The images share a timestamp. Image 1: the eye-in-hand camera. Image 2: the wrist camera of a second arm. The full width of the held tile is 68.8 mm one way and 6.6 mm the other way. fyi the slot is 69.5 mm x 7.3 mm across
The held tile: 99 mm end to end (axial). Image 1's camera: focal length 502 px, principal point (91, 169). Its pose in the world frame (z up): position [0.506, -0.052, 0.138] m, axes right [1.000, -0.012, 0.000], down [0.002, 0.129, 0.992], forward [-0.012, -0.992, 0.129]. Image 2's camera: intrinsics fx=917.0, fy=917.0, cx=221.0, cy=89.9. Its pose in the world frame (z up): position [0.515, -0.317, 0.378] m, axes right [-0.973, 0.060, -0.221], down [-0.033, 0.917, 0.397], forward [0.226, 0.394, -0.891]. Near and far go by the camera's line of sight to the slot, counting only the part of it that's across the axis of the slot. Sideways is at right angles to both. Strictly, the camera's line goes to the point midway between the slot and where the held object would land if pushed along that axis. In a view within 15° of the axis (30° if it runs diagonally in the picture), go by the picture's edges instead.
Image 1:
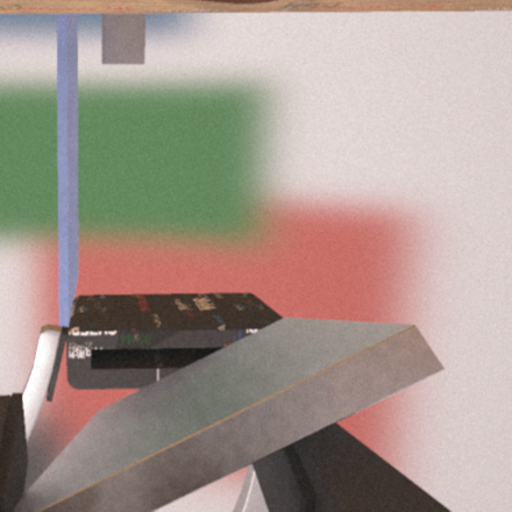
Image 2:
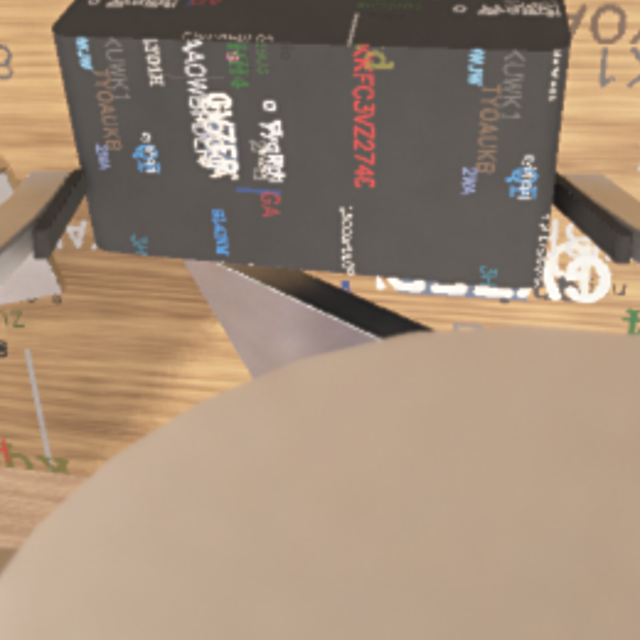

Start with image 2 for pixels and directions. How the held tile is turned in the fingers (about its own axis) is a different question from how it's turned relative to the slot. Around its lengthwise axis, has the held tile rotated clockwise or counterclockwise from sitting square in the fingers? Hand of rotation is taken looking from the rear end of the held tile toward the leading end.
counterclockwise
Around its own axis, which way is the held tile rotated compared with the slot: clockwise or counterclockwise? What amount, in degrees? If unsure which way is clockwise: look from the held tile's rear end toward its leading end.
26.2 degrees counterclockwise
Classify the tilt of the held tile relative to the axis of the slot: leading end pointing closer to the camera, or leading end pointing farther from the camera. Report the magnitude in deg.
14.0 degrees closer
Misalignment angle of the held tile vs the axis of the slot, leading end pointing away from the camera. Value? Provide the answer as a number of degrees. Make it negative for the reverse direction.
-14.0
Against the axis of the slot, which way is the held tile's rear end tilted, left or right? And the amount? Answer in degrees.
12.1 degrees right
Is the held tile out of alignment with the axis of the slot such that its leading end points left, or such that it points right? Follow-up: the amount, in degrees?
12.1 degrees left
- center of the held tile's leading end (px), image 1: (195, 373)
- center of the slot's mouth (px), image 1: (188, 358)
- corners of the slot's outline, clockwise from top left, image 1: (90, 349), (286, 346), (286, 366), (90, 369)
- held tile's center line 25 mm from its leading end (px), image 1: (197, 384)
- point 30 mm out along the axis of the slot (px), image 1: (206, 396)
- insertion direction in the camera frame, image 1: [0.01, 0.00, 1.00]
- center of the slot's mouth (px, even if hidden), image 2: (303, 234)
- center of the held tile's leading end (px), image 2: (307, 288)
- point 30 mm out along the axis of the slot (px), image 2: (309, 345)
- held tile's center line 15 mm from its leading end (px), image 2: (324, 326)
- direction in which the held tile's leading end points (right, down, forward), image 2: [-0.30, -0.68, -0.66]
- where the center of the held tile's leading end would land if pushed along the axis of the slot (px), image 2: (304, 233)
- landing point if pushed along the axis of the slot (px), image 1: (188, 357)
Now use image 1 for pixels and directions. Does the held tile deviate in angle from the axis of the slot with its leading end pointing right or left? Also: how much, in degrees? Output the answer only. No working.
1.9 degrees right
